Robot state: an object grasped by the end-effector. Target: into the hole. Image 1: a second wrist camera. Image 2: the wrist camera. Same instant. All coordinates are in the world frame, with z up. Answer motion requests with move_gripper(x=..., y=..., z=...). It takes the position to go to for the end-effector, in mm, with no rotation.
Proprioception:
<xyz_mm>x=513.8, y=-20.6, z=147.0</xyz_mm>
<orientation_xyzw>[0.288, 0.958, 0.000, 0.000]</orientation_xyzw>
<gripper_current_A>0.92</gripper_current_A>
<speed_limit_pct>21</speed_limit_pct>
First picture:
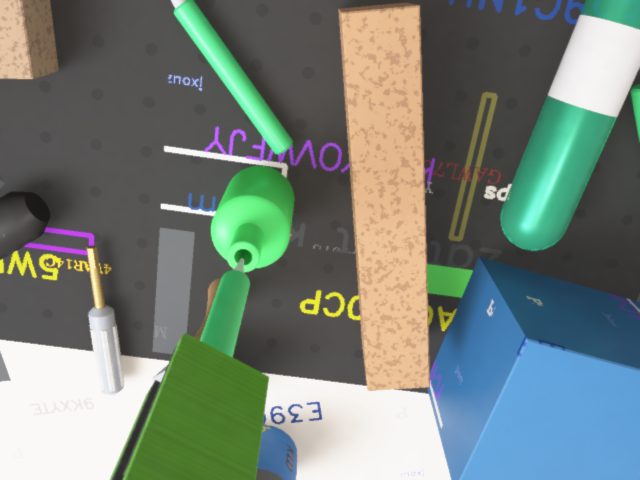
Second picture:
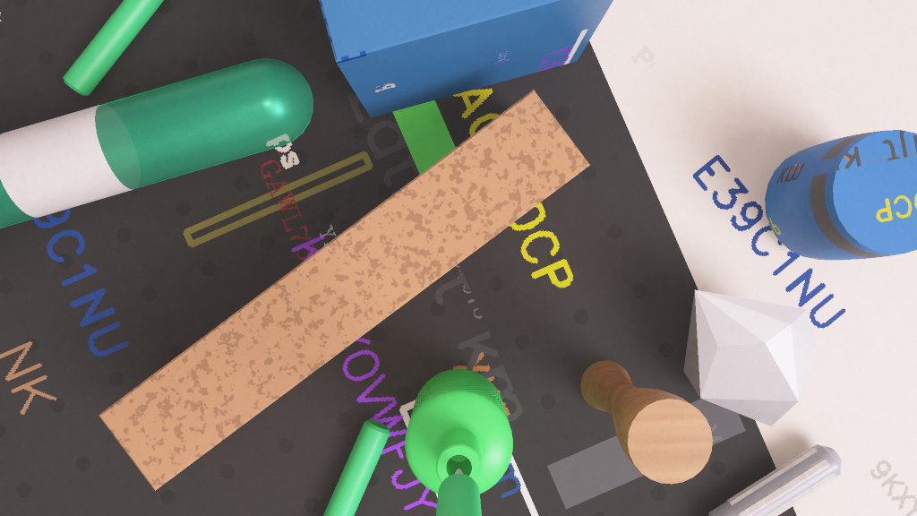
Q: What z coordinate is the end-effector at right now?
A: 147.0

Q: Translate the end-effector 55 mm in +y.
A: move_gripper(x=513.8, y=34.4, z=147.0)
